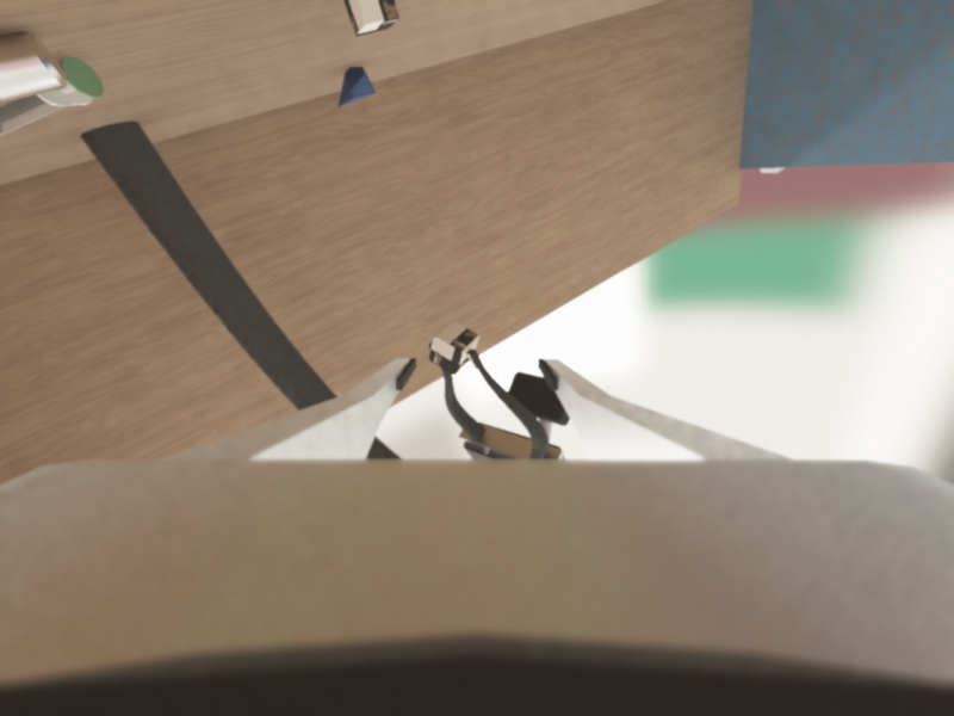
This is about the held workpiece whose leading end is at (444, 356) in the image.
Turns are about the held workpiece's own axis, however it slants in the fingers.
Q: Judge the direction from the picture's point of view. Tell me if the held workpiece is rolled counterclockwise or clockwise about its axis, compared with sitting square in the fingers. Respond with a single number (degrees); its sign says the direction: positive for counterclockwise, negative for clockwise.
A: -27.3
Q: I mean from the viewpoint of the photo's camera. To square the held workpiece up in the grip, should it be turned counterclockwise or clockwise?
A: counterclockwise
